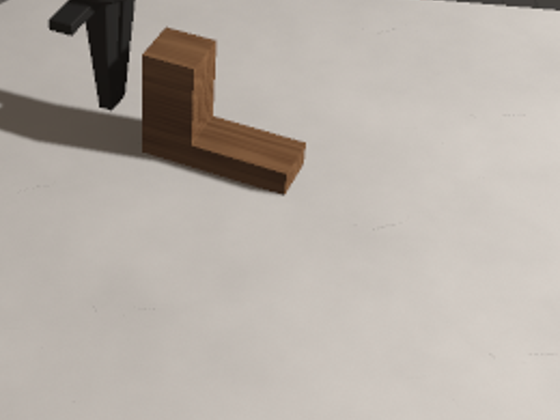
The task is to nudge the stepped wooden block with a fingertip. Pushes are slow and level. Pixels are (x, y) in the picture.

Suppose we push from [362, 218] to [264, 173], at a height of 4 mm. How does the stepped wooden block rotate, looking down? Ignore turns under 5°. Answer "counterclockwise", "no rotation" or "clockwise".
no rotation
